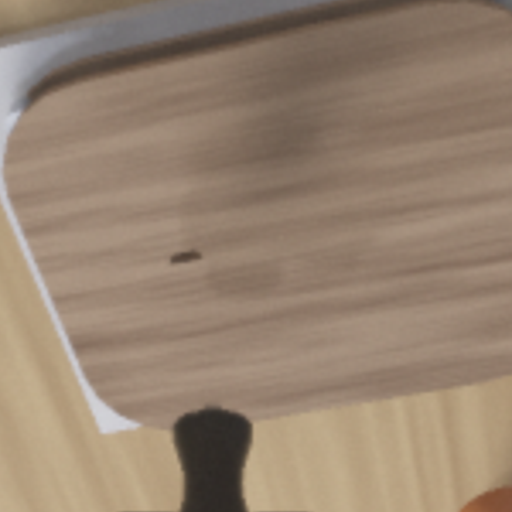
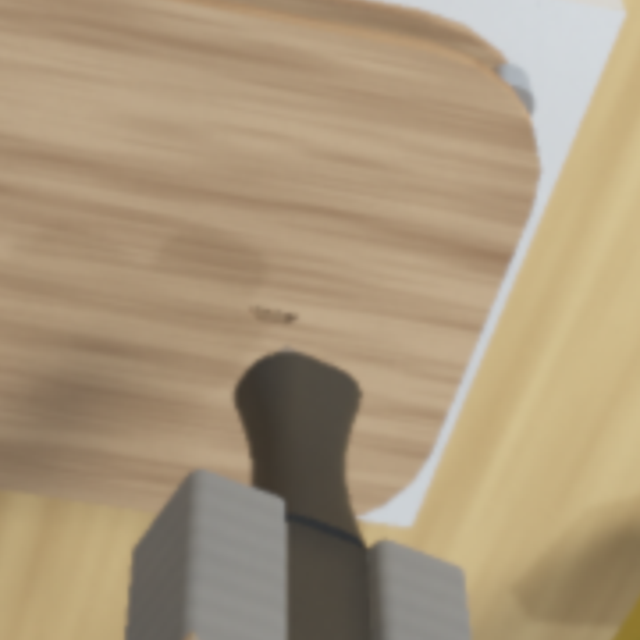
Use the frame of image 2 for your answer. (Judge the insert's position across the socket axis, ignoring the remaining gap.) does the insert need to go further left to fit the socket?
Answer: yes
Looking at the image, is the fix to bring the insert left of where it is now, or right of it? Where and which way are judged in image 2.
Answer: The fix is to bring it left.
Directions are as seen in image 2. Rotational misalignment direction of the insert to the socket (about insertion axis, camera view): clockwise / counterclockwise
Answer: clockwise
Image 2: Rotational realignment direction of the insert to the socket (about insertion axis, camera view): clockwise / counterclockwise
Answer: counterclockwise
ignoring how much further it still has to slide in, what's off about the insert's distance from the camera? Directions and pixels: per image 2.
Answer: it's too close
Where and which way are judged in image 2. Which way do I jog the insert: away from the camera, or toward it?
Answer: away
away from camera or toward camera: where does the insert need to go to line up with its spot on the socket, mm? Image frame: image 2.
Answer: away from camera, 12 mm
